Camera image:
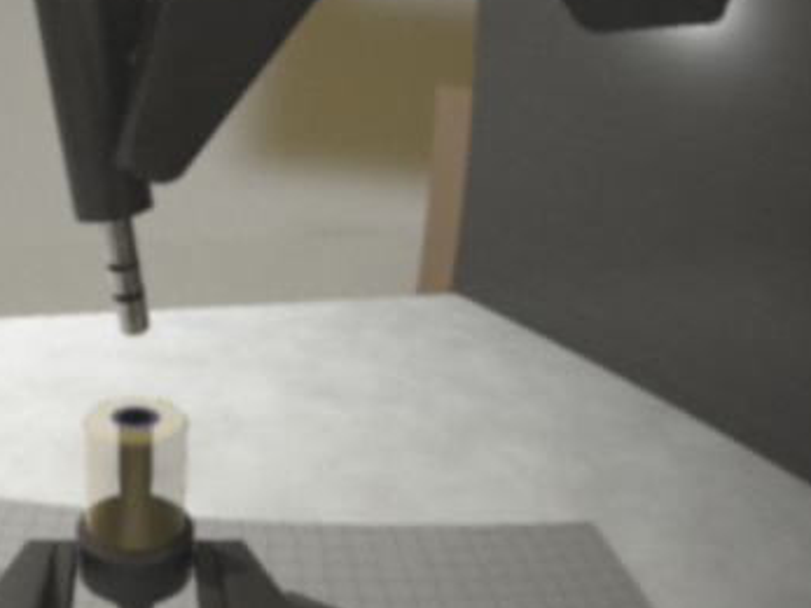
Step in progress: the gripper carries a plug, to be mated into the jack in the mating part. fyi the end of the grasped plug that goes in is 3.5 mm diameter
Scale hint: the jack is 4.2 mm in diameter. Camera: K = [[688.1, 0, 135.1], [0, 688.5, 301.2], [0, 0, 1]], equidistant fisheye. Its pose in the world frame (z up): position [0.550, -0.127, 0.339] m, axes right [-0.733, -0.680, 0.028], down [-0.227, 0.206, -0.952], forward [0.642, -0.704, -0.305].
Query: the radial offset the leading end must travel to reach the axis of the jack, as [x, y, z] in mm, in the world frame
[0.0, 0.1, 0.0]

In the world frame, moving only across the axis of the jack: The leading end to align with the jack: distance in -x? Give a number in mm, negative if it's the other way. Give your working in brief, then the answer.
Move right ≈ 0.0 mm, along [-0.73, -0.68, 0.03]
Move away from the camera ≈ 0.0 mm, along [0.68, -0.73, 0.00]
x: 0.0 × -0.73 + 0.0 × 0.68 = 0.0 mm
Answer: 0.0

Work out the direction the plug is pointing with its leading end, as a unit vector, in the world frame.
[-0.09, -0.18, -0.98]

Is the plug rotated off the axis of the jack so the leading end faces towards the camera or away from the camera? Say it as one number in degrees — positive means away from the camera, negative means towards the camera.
4

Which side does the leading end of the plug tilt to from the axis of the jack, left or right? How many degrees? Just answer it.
Right, 9 degrees

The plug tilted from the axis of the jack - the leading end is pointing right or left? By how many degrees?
Right, 9 degrees

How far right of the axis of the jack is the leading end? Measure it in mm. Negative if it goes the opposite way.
0.0
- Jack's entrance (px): (135, 417)
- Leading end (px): (135, 332)
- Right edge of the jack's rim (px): (153, 417)
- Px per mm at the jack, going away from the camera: 3.9
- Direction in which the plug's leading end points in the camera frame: [0.16, 0.92, 0.36]
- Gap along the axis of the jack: 10.6 mm
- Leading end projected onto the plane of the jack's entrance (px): (135, 417)
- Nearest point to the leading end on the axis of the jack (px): (135, 332)
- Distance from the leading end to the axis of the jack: 0.1 mm
